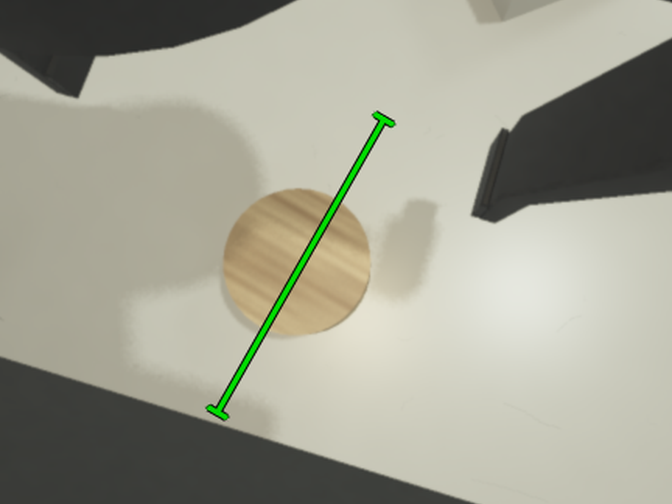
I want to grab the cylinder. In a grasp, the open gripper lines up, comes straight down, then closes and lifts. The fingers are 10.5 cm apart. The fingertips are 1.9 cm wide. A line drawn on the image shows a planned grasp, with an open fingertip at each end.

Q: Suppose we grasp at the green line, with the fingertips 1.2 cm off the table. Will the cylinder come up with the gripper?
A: Yes.
